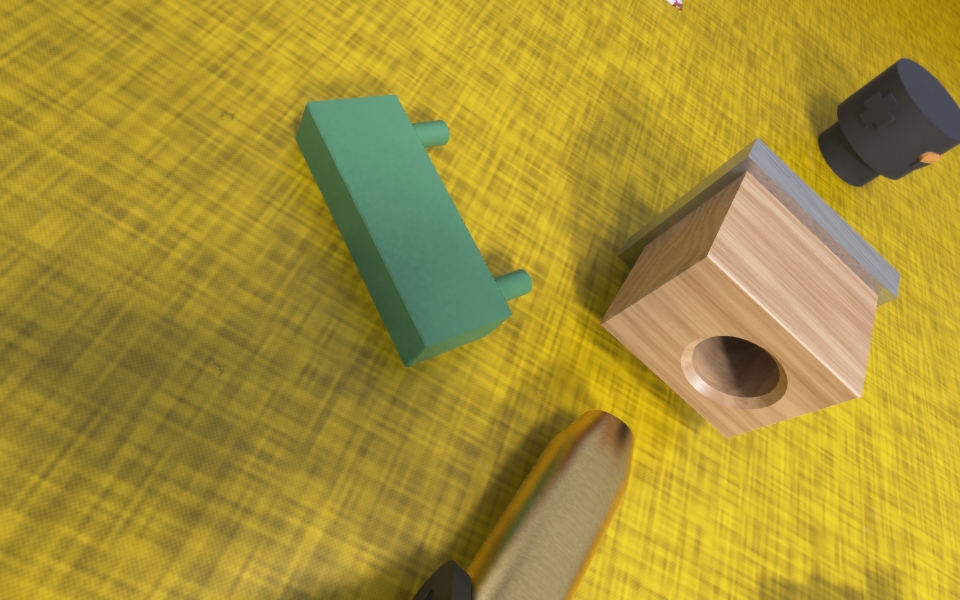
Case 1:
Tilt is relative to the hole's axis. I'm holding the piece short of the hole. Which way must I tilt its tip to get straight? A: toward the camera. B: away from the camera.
A
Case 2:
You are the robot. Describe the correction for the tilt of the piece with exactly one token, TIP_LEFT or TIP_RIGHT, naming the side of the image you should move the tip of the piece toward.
TIP_LEFT
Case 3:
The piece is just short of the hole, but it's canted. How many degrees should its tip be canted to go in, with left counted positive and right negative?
+2°
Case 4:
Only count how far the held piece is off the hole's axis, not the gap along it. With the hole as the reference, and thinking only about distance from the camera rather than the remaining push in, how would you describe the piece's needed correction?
Closer to the camera
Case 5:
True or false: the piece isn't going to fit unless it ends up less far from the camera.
True
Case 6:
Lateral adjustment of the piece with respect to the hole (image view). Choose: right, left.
Right
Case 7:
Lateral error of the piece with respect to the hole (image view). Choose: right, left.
Left
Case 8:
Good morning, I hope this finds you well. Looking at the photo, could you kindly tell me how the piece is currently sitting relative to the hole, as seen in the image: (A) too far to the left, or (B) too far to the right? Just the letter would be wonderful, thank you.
A
